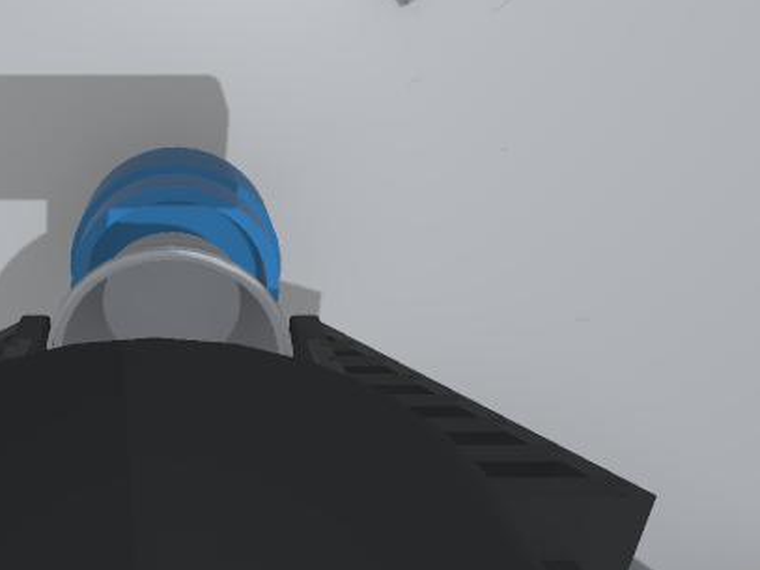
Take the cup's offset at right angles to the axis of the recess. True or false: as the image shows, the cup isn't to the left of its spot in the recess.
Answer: False
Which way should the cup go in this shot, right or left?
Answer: It should go right.
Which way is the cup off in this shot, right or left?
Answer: It's off to the left.
